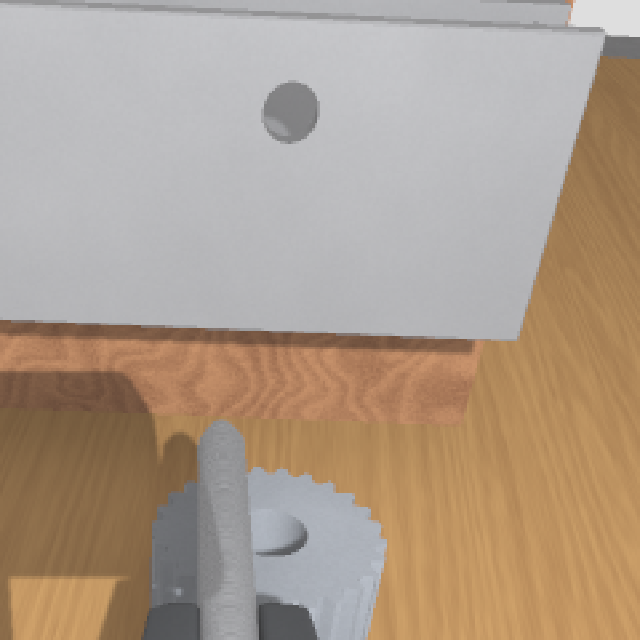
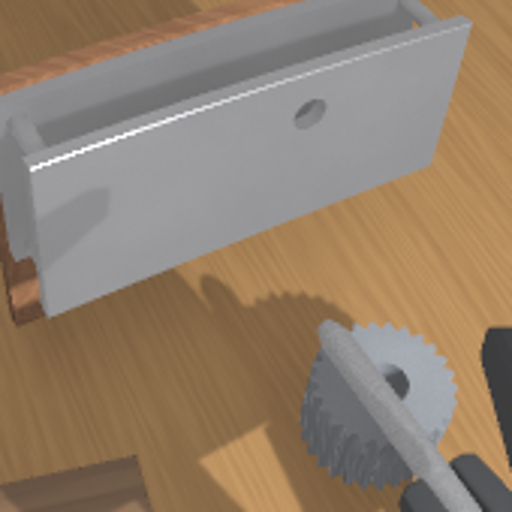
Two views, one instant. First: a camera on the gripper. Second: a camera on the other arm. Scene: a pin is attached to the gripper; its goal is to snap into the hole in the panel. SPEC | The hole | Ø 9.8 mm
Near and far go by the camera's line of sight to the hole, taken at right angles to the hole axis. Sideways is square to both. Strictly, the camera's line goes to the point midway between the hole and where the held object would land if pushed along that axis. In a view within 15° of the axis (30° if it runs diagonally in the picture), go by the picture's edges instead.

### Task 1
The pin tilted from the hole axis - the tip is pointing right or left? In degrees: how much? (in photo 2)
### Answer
0°

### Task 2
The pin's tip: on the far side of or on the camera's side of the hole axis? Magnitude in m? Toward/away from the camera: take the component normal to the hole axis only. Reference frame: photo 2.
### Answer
far side, 0.032 m

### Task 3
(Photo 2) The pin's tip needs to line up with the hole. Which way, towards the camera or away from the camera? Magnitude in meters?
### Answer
towards, 0.032 m

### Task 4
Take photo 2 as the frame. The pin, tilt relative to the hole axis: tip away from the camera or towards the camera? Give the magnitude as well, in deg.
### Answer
0°

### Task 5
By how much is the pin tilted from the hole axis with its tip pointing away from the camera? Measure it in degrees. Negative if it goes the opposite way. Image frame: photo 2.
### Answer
0

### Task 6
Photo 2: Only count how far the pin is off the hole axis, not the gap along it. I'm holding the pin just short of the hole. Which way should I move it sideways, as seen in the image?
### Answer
Right.

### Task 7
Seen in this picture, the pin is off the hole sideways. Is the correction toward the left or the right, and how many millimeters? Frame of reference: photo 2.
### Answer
Toward the right, 32 mm
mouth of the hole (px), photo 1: (290, 113)
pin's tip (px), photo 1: (220, 431)
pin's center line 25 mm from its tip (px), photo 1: (224, 513)
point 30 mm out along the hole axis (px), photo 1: (305, 171)
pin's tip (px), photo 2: (324, 325)
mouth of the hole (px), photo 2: (310, 114)
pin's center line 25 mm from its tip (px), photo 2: (378, 396)
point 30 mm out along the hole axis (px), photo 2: (380, 192)
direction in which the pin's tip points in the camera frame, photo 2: [-0.47, -0.74, 0.48]
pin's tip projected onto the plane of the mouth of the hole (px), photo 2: (260, 240)
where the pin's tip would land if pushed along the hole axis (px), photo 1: (217, 345)

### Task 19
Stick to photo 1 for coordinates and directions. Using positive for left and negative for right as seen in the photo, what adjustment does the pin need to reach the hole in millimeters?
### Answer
-18 mm

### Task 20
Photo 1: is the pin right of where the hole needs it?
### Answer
no
